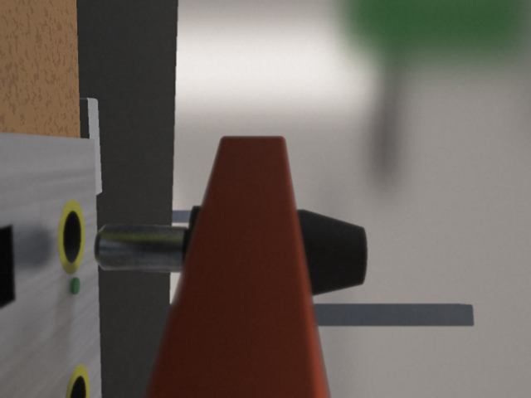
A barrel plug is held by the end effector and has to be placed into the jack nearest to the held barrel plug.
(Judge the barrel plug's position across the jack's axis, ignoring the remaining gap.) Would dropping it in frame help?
No
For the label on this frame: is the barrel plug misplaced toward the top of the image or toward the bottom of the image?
Bottom
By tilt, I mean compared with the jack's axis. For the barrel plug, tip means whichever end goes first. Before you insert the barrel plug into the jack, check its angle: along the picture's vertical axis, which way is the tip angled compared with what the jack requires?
Up
